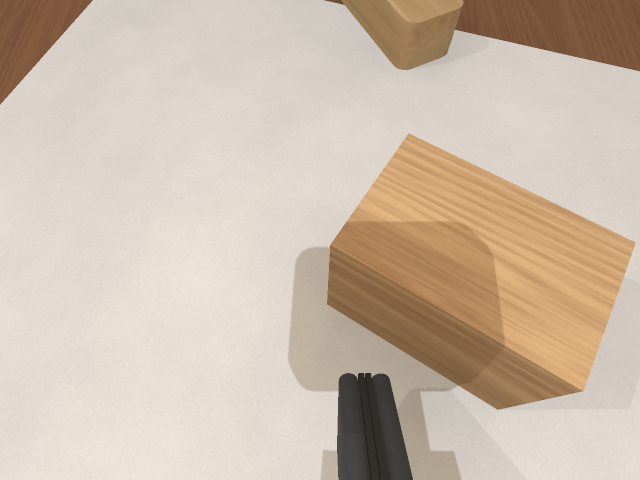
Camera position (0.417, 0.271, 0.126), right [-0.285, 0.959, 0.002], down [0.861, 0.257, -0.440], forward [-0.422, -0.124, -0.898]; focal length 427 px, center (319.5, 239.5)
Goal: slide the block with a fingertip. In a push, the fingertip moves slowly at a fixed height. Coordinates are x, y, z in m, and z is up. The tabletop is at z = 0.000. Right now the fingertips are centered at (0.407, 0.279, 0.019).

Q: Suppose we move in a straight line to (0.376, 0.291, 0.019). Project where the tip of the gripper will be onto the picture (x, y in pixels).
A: (437, 302)

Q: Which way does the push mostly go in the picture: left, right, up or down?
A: up

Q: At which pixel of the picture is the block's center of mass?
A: (455, 278)

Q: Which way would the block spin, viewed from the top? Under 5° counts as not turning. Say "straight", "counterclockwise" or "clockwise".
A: straight
